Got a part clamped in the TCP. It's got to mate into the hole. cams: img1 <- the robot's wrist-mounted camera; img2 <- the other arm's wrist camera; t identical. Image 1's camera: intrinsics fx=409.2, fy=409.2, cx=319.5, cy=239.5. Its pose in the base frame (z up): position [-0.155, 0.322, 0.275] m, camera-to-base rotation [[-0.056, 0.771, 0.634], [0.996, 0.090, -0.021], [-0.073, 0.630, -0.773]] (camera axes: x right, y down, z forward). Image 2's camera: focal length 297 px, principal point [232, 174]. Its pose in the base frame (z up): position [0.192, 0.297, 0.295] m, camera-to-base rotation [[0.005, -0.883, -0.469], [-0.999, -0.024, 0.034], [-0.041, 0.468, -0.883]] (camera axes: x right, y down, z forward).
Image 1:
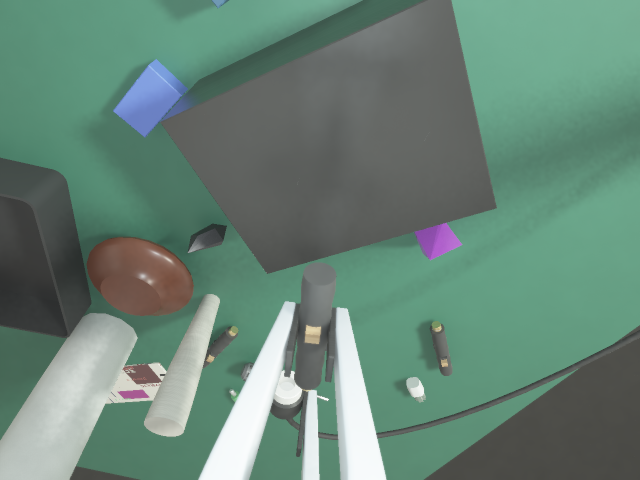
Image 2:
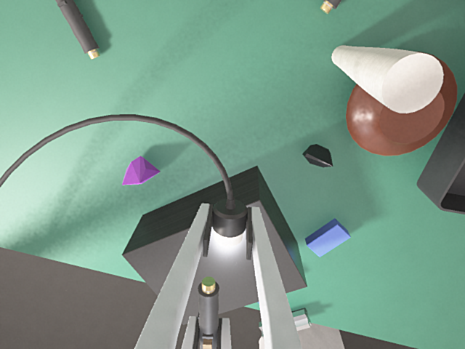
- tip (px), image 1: [307, 383]
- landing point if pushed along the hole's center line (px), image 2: [209, 251]
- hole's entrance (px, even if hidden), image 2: [228, 237]
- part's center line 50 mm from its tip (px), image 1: [314, 322]

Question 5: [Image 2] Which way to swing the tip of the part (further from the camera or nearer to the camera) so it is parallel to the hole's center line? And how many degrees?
0 degrees
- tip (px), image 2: [208, 281]
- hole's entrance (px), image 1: [287, 383]

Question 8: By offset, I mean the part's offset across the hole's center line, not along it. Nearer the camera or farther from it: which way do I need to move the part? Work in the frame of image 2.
Farther from it.

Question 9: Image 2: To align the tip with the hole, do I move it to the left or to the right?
right

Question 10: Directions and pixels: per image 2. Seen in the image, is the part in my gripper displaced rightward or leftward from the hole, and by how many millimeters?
Leftward, 11.4 mm
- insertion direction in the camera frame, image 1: [-0.11, 0.76, 0.64]
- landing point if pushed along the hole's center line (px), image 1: [302, 408]
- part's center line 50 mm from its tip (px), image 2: [208, 330]
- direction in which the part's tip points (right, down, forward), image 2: [0.03, -0.88, -0.47]
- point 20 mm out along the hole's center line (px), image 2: [226, 260]
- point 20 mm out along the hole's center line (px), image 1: [289, 364]
